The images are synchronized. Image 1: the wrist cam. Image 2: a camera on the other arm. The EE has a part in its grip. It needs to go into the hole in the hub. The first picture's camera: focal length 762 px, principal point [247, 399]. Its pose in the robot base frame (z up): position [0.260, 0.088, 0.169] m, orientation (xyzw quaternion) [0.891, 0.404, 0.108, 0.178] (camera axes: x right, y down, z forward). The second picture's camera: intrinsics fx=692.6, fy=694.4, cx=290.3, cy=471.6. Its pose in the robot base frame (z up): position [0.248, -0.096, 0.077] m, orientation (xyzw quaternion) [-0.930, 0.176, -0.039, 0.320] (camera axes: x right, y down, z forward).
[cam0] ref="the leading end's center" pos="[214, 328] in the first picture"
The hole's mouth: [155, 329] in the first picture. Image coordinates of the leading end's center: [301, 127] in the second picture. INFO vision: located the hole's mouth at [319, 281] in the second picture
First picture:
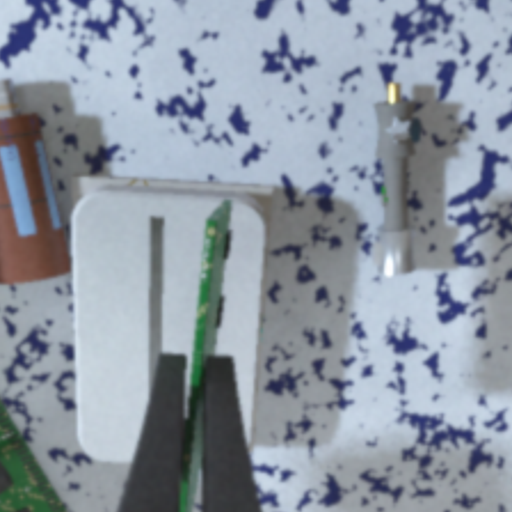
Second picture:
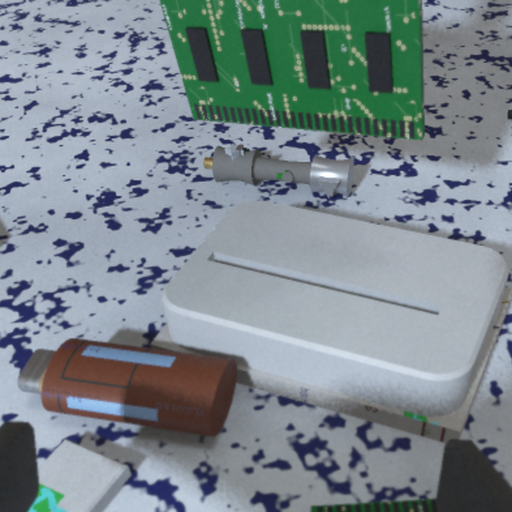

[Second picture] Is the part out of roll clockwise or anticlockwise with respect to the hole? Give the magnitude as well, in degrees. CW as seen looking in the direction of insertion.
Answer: Clockwise, 4°
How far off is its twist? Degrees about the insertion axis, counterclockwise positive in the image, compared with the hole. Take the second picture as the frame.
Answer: -4
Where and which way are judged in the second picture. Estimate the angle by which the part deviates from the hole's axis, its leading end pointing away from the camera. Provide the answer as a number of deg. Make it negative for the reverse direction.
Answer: 1
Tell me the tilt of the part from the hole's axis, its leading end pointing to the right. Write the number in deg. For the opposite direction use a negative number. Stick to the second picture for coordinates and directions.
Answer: 8
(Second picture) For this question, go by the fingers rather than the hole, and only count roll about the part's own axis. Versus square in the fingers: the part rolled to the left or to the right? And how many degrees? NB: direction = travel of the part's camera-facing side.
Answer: Left, 4°
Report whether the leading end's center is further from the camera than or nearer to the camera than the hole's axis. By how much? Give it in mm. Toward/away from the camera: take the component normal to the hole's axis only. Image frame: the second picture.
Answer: Further, 18 mm
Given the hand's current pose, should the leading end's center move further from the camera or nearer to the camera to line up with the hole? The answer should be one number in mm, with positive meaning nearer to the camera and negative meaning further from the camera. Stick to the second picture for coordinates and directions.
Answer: 18
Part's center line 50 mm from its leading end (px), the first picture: [198, 389]
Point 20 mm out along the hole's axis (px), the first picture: [150, 355]
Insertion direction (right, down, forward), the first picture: [-0.05, -0.40, 0.91]
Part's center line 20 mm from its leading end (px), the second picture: [285, 31]
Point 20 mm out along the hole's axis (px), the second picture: [319, 206]
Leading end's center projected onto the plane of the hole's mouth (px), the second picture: [304, 238]
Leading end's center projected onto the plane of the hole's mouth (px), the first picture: [213, 294]
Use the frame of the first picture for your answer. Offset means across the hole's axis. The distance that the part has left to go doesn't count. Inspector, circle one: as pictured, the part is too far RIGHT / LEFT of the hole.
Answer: Right
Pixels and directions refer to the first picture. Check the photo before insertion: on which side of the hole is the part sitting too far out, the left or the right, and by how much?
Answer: The right, 15 mm
